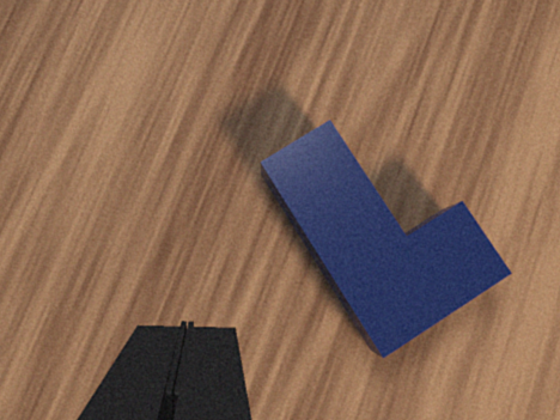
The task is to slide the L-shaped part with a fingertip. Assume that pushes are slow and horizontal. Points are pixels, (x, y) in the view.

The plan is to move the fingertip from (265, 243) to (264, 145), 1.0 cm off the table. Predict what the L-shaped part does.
It slides, and turns clockwise by about 10° (seen from above).

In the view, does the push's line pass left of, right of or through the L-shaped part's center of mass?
Left of it

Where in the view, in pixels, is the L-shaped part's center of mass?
(373, 241)

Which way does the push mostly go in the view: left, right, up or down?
up
